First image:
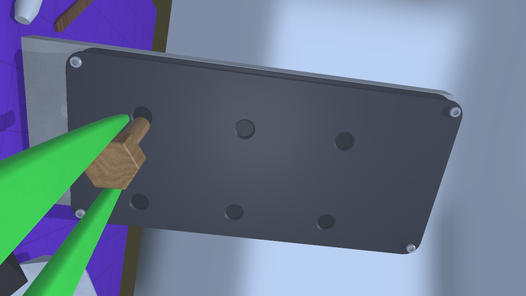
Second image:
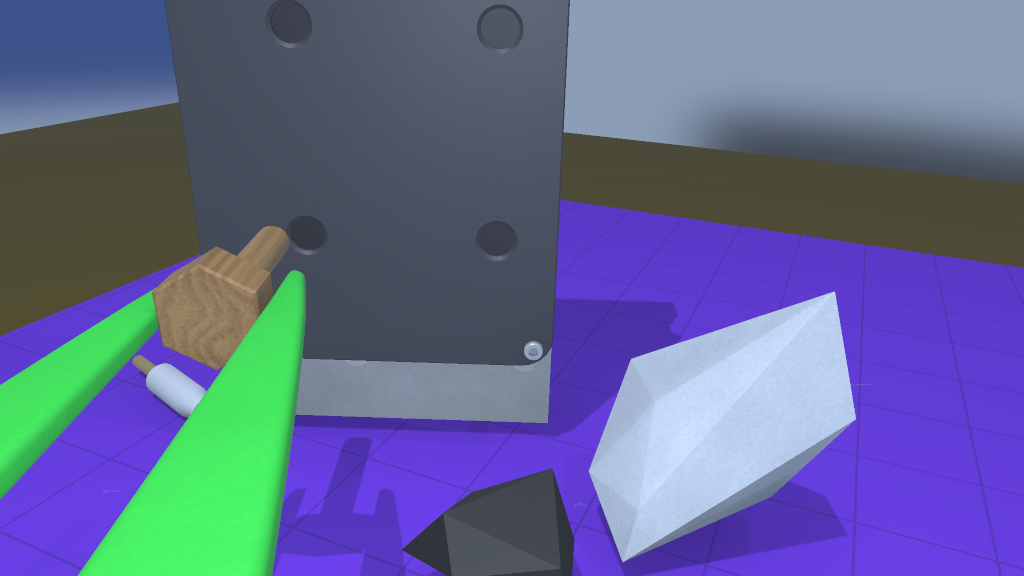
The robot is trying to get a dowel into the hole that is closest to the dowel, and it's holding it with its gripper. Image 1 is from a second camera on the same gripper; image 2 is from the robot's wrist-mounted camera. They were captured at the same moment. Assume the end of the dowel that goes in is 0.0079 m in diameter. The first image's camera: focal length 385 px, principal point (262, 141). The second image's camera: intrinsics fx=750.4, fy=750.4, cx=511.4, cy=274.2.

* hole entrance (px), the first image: (141, 116)
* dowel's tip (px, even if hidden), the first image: (142, 124)
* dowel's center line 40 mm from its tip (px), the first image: (112, 160)
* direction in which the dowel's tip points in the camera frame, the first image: [-0.01, -0.38, 0.92]
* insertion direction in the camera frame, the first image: [-0.02, -0.35, 0.94]
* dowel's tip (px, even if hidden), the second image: (274, 239)
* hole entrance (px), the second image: (306, 235)
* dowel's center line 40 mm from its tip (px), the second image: (215, 310)
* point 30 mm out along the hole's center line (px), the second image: (270, 278)
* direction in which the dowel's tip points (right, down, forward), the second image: [-0.01, -0.38, 0.92]
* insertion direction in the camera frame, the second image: [0.03, -0.38, 0.93]
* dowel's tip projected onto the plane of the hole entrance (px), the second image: (296, 216)
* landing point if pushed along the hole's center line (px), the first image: (151, 113)
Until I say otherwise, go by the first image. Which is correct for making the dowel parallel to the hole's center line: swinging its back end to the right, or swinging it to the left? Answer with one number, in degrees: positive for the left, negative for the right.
0
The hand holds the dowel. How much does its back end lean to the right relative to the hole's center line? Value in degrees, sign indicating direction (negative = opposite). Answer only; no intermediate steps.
0
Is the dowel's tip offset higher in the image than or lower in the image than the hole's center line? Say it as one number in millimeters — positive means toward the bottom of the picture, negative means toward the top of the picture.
-1.7
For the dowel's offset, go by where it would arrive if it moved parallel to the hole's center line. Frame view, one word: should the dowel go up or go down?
down
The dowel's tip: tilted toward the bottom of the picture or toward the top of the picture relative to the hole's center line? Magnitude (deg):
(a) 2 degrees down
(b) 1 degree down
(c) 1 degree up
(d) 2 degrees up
d
